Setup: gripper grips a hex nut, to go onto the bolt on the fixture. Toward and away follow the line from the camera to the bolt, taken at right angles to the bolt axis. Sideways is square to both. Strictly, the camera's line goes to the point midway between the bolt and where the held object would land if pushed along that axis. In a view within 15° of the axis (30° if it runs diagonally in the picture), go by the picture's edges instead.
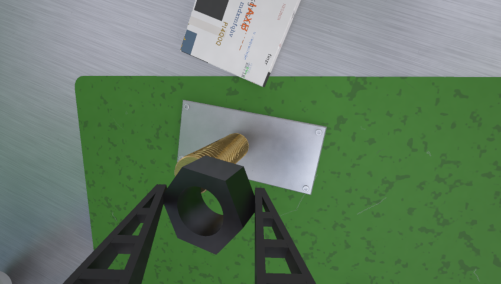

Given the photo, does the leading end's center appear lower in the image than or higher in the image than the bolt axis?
Lower
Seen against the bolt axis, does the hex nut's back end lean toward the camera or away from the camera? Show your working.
If it were straight, the hex nut would be seen about 31° from end-on
It's seen about 38° from end-on
Its back end leans 38 - 31 = 7° away from the camera, so its leading end points toward the camera
Answer: Away
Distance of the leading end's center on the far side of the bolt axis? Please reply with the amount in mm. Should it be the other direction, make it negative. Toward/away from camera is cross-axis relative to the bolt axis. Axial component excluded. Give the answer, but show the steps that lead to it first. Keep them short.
Leading end at [220, 193], bolt at [192, 175]
Gap along the axis ≈ 3.9 mm
Pushed straight on, it lands at [223, 190]
Its miss has a component of 13.7 px toward the camera
Scale that way ≈ 1.58 px/mm
Offset = 13.7 / 1.58 = 8.7 mm
Answer: -8.7
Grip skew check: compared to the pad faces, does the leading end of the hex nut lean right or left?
Right
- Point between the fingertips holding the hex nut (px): [211, 188]
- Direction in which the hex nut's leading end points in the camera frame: [0.37, -0.22, 0.90]
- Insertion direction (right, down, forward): [0.24, -0.18, 0.95]
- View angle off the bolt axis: 33°
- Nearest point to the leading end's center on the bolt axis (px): [188, 177]
